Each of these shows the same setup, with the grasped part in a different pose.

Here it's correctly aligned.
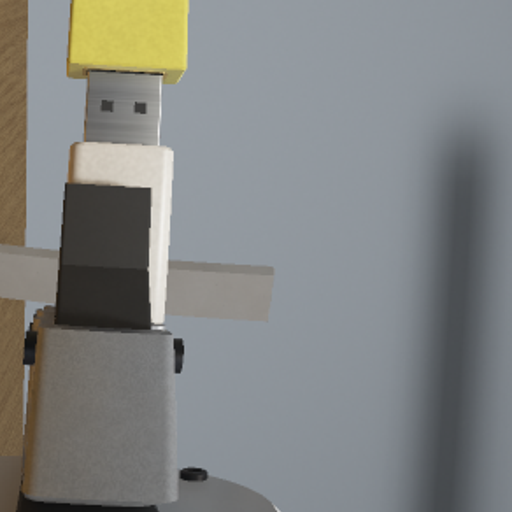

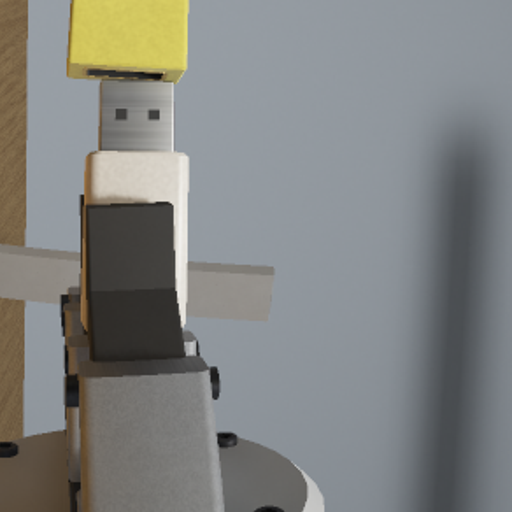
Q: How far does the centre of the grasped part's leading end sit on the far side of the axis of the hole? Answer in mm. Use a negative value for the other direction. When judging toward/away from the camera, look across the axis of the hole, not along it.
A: 2
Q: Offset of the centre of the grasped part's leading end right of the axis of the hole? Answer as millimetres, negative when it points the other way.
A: 2
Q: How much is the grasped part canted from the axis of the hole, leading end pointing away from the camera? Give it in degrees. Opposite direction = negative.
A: -1
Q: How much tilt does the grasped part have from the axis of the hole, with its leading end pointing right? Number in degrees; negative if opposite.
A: -2
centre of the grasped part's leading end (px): (136, 82)
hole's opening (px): (124, 74)

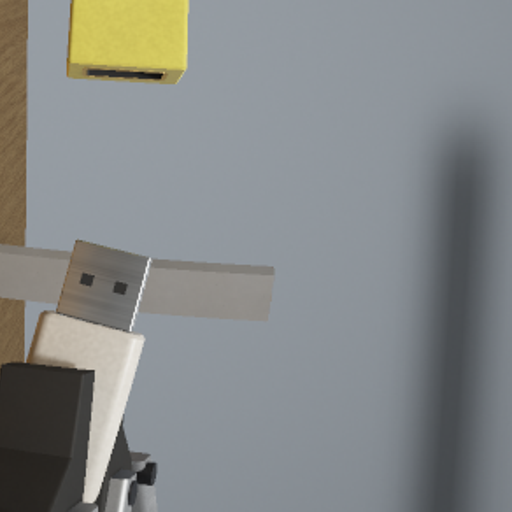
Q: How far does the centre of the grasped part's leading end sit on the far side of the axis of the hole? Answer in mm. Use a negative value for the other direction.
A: 0
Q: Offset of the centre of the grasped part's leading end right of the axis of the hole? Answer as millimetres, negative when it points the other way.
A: 0
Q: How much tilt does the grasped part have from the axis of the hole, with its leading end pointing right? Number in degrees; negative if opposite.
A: 11
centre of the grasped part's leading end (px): (114, 249)
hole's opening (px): (124, 74)

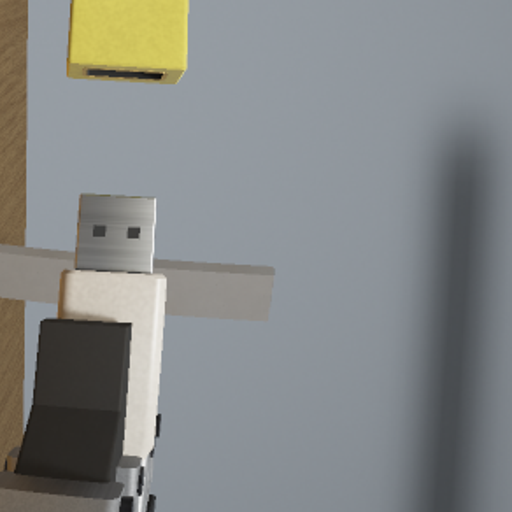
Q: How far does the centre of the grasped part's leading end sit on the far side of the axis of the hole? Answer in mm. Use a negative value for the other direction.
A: 0
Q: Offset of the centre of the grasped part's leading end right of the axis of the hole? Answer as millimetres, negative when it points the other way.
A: 0
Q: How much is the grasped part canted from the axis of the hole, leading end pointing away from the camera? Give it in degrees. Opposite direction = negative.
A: 0
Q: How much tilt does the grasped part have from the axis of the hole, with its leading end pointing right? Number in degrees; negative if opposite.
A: 0
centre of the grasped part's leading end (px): (117, 196)
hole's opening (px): (124, 74)

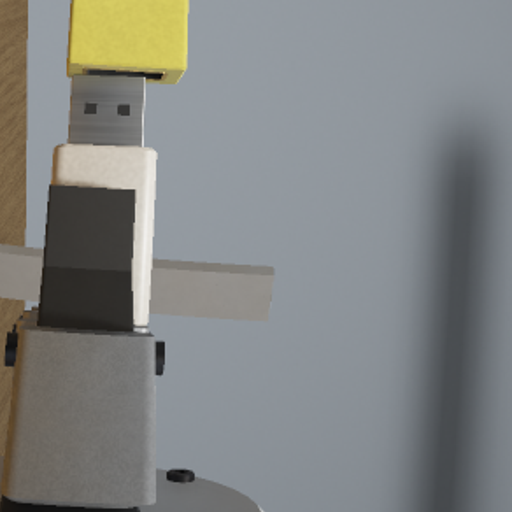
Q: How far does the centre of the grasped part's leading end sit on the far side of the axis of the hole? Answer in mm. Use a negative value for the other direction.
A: 1
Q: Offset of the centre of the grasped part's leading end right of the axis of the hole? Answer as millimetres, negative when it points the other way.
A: -2
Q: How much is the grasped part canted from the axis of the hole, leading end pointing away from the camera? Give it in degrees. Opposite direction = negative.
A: 1
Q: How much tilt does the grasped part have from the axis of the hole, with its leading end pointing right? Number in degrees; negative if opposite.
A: 0
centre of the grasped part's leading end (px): (109, 78)
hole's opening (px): (124, 74)
